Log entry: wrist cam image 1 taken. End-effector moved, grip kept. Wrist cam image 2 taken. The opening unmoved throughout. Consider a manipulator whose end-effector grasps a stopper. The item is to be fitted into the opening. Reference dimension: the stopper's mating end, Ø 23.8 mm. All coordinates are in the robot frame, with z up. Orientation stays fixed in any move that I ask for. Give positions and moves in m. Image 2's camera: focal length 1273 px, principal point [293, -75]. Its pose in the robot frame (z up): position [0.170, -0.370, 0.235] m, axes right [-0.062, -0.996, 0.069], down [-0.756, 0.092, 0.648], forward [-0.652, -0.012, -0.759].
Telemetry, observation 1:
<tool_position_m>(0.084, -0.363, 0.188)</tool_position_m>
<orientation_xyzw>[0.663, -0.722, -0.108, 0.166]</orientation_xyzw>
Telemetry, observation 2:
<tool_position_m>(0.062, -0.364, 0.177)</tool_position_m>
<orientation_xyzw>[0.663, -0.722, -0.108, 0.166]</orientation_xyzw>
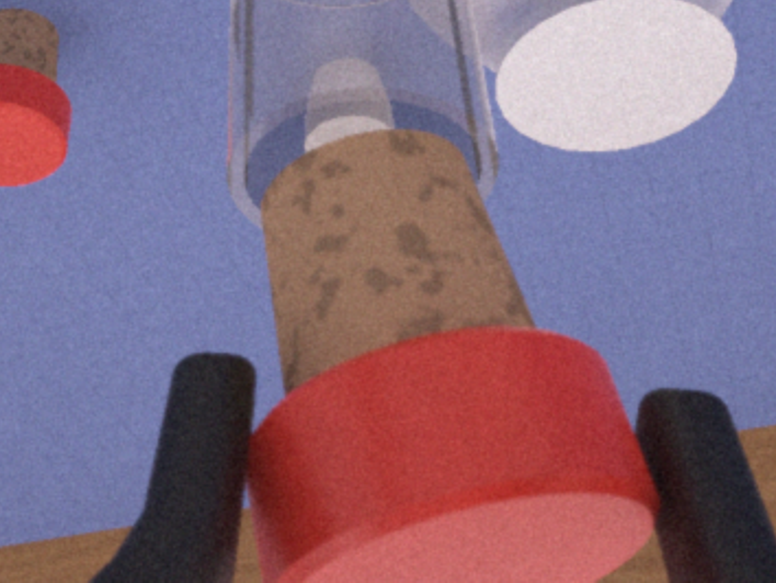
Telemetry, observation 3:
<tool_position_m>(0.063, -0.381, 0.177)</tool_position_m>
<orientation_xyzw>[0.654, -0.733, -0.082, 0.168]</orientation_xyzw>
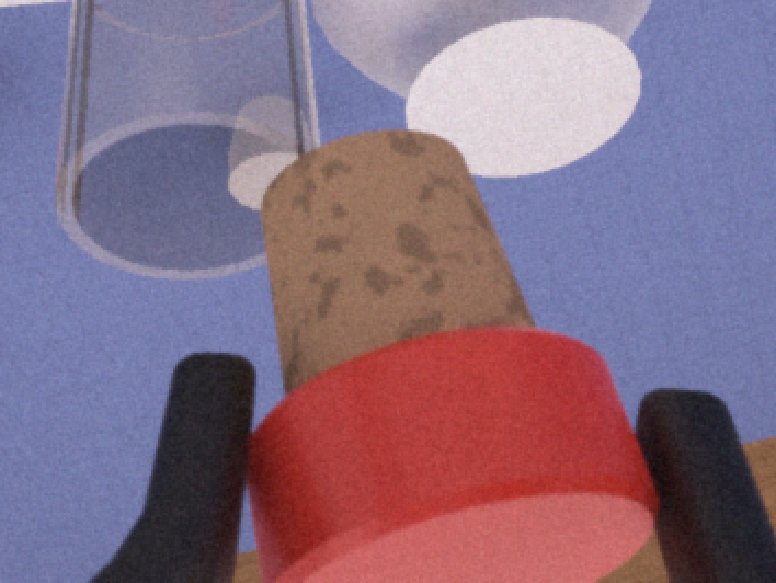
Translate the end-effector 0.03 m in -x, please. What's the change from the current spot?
(-0.030, 0.000, 0.000)
